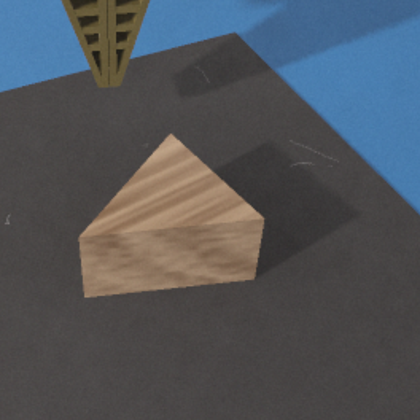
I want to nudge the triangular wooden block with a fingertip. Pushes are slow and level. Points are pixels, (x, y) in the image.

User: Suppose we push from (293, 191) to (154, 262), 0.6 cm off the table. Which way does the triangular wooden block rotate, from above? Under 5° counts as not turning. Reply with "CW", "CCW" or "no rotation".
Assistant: CW
